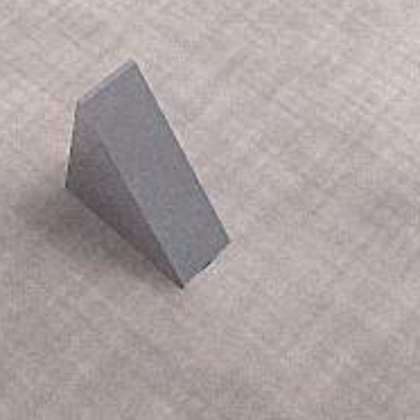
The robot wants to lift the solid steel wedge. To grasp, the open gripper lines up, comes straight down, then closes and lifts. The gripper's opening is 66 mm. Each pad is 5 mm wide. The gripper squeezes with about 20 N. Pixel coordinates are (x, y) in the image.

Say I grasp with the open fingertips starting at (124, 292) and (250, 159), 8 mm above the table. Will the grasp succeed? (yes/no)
yes
